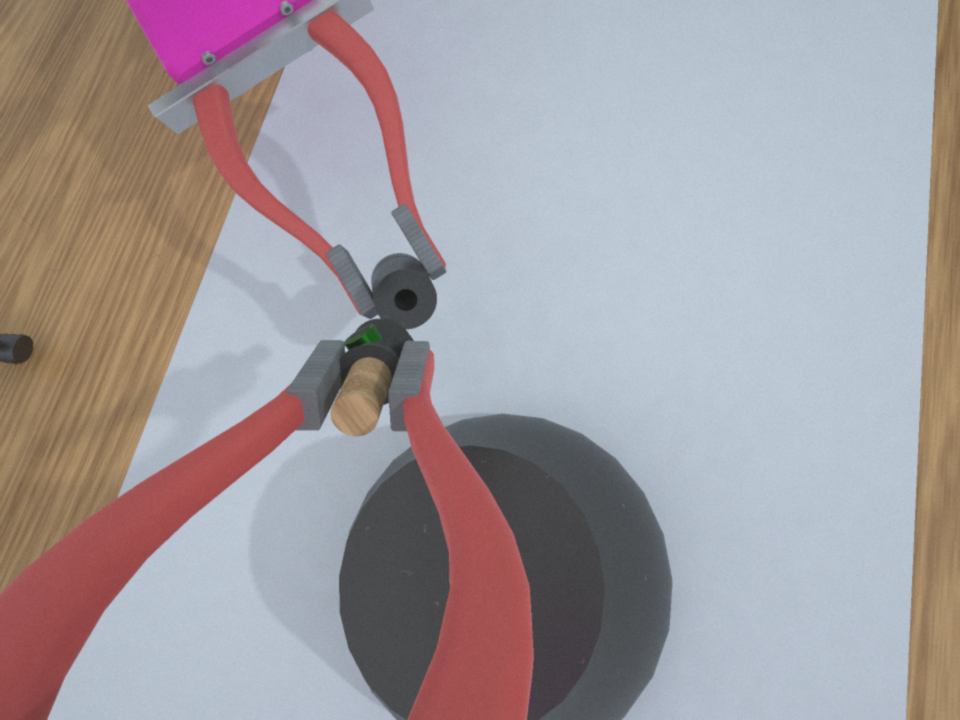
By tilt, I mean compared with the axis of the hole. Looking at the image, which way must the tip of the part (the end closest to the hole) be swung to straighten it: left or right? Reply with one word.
left
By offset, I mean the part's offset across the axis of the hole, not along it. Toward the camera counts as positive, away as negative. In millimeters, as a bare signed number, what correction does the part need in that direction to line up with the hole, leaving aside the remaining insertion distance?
-2
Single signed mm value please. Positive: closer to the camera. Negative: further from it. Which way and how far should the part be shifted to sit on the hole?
-2
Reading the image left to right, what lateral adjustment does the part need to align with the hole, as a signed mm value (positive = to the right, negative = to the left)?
+6 mm
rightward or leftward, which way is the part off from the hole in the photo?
leftward
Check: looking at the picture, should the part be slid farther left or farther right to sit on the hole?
Farther right
